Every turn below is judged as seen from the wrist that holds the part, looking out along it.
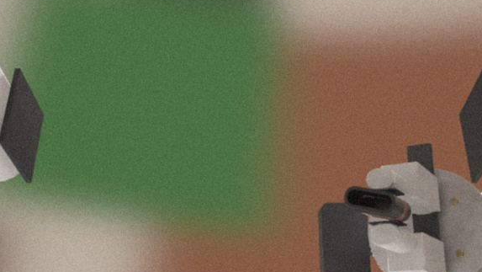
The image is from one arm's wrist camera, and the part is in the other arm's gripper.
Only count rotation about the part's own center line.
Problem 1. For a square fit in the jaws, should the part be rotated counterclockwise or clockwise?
clockwise
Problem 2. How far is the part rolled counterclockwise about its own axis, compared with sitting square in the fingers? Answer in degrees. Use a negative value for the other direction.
15.8
